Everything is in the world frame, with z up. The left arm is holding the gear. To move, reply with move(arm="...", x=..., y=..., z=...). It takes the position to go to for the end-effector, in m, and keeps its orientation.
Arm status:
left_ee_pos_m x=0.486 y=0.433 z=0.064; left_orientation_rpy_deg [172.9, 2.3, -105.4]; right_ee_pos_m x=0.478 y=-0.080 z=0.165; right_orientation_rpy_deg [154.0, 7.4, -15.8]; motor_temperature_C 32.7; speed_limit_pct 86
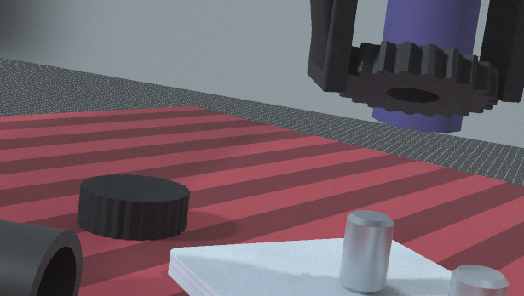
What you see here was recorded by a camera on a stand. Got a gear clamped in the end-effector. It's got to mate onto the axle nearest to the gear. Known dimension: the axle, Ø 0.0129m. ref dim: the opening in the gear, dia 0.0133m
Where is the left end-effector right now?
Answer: x=0.486 y=0.433 z=0.064
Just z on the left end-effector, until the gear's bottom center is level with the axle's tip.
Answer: move(arm="left", x=0.486, y=0.433, z=0.029)
